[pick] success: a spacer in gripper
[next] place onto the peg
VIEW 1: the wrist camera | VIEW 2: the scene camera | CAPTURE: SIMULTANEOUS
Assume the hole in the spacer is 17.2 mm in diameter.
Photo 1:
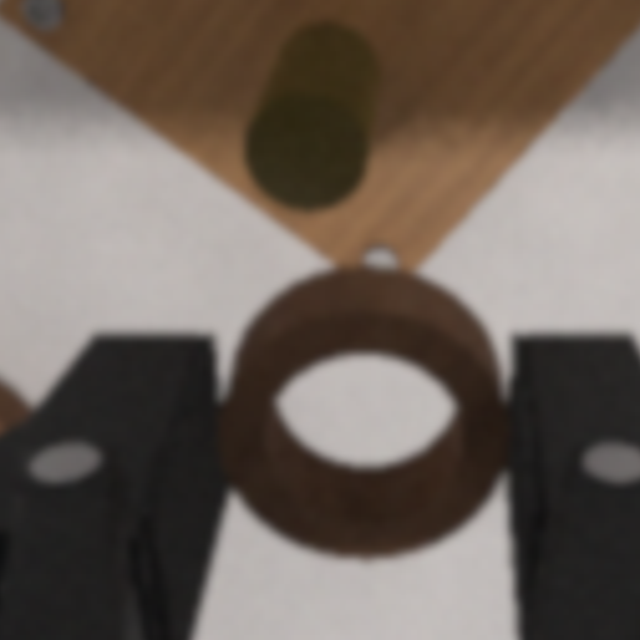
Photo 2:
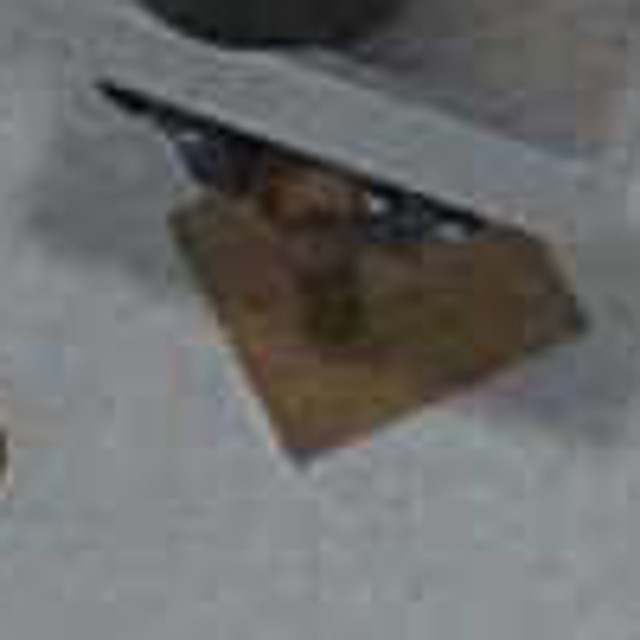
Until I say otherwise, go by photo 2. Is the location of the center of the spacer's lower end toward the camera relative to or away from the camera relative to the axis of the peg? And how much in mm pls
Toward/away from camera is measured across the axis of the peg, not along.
Toward, 14 mm
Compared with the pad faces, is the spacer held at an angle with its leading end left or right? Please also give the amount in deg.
Hard to tell from this view: somewhere between 11.0 degrees left and 21.0 degrees right. A closer look or another angle would help.
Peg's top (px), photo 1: (306, 153)
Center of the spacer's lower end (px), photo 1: (367, 388)
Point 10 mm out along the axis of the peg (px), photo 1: (297, 186)
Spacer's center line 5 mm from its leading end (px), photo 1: (366, 415)
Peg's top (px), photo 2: (320, 239)
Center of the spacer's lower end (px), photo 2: (321, 209)
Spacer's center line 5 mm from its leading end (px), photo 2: (320, 195)
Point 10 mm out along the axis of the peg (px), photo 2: (316, 214)
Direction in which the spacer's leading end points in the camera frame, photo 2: [-0.04, 0.44, 0.90]
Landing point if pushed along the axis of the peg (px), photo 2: (336, 295)
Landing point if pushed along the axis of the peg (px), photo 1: (382, 239)
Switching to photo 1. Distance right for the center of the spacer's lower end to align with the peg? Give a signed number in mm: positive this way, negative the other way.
-10
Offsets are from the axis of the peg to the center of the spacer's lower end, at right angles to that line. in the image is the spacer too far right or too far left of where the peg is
too far right
